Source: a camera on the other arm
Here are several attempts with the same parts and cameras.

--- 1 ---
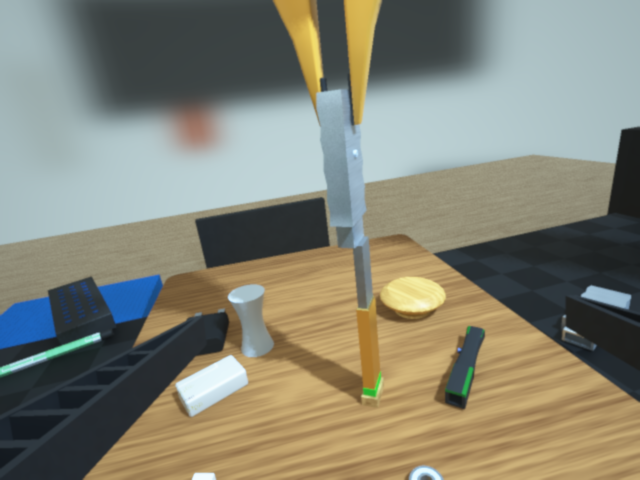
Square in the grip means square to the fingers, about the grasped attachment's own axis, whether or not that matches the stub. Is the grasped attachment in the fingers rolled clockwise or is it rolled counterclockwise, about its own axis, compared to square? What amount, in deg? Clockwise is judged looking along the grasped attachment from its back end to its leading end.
0°
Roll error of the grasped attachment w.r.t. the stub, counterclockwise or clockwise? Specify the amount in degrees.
0°
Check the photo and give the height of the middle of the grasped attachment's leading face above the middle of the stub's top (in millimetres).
0.1

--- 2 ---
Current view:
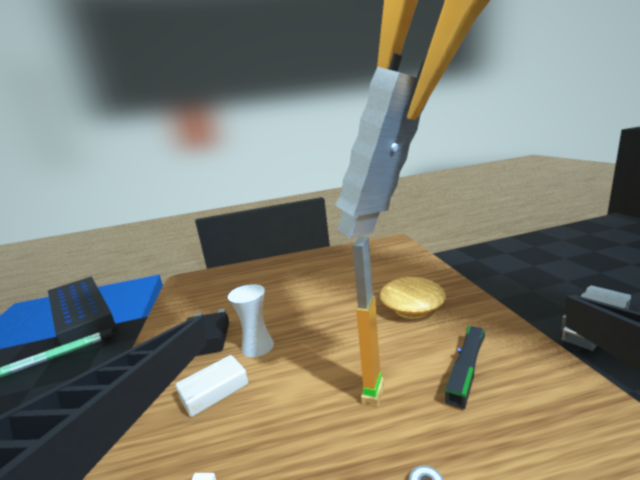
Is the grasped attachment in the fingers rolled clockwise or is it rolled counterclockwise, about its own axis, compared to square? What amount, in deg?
7° clockwise
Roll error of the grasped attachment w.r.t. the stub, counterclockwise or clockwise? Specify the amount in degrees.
26° clockwise
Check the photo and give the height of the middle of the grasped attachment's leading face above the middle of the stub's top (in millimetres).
8.2
